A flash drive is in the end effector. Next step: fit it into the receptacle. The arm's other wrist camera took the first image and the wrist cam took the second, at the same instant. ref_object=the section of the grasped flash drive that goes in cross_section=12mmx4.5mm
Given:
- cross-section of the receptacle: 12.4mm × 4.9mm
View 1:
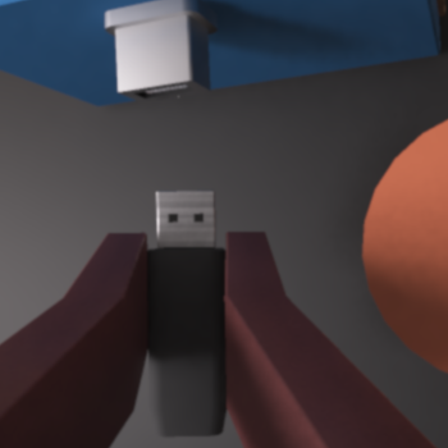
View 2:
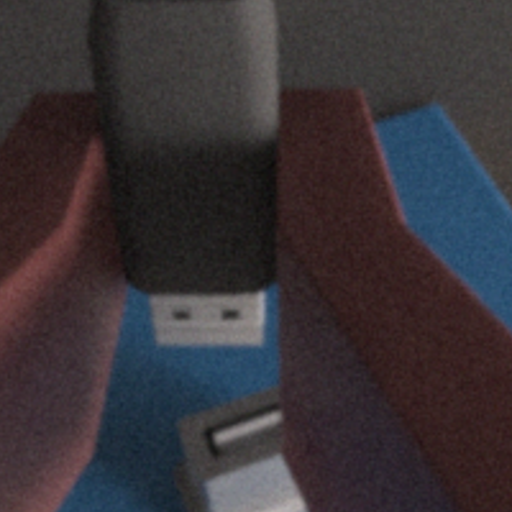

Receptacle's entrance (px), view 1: (164, 92)
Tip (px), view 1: (186, 191)
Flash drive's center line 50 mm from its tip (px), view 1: (189, 427)
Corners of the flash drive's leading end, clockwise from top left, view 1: (156, 190), (214, 190), (215, 192), (159, 192)
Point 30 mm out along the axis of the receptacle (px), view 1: (171, 234)
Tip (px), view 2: (209, 329)
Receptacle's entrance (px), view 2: (253, 428)
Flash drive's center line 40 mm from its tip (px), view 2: (185, 65)
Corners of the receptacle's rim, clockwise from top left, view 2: (200, 429), (291, 396), (306, 426), (214, 460)
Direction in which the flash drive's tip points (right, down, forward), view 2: [-0.01, 0.70, 0.71]
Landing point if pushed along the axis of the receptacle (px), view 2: (225, 426)
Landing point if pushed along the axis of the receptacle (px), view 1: (181, 91)
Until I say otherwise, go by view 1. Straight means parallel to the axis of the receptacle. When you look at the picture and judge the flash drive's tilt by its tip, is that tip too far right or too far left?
The tip is too far right.
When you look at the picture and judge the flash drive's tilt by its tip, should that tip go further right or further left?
The tip should go further left.
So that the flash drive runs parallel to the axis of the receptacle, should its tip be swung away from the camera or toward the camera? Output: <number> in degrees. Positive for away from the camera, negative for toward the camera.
1
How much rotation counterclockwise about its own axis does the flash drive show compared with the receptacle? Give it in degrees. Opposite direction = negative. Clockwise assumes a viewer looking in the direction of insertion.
-22
